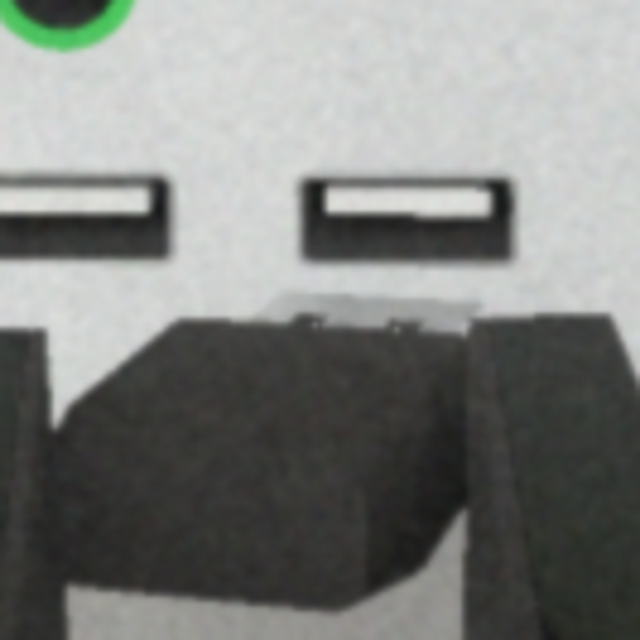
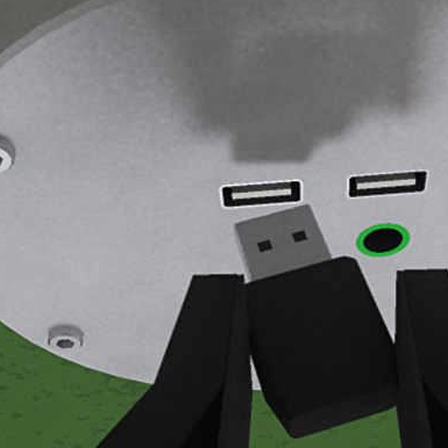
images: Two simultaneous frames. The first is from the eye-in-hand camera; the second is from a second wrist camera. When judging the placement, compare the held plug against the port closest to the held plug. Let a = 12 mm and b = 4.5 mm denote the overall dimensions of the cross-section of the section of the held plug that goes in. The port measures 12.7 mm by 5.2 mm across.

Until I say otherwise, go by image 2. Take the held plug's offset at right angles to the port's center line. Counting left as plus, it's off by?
-1 mm
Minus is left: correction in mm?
-1 mm
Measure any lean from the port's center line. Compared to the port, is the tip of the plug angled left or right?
Left.
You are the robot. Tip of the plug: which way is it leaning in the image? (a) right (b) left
b
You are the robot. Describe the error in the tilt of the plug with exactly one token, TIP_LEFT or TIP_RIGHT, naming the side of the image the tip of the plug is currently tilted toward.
TIP_LEFT
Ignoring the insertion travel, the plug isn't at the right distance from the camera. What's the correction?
Move it farther from the camera.
